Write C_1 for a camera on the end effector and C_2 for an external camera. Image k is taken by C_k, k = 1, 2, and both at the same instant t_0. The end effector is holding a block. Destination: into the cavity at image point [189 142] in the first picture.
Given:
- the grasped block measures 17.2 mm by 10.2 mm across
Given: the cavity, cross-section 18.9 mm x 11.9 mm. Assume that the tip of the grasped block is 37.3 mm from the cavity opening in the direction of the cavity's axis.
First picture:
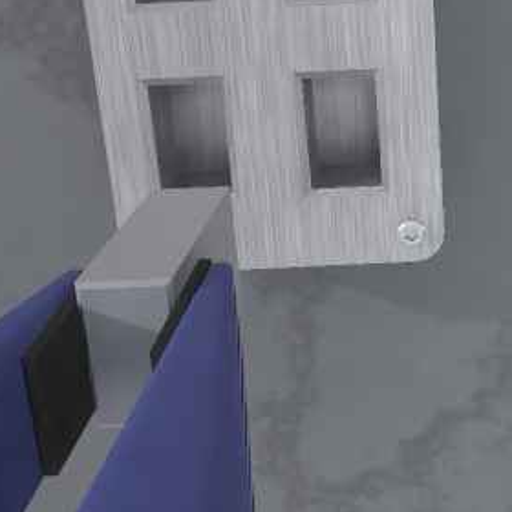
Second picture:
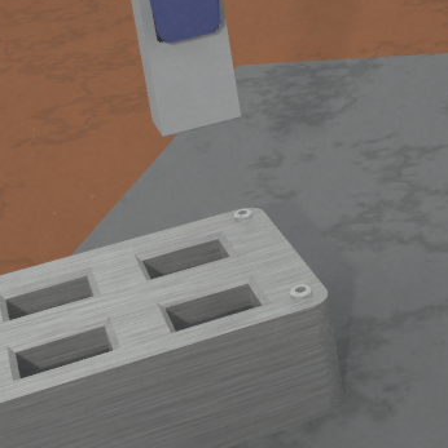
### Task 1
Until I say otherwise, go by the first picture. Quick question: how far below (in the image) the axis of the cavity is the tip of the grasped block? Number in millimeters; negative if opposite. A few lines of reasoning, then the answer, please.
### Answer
Tip at (199,247), cavity at (189,142)
Gap along the axis ≈ 37.3 mm
Pushed straight in, it lands at (242,168)
Its miss has a component of 26.2 px down in the image
Scale that way ≈ 5.84 px/mm
Offset = 26.2 / 5.84 = 4.5 mm
Answer: 4.5

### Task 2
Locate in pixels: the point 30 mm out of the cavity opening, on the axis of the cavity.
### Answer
(145,199)

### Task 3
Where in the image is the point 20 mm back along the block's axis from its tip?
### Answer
(162,308)

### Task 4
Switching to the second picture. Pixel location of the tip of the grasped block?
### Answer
(196,121)

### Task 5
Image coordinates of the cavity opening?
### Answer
(212,302)

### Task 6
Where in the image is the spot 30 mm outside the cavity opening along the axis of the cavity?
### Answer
(189,171)

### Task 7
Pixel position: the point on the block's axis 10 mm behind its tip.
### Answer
(189,77)

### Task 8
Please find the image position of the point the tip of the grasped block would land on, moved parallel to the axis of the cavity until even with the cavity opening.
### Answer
(223,279)
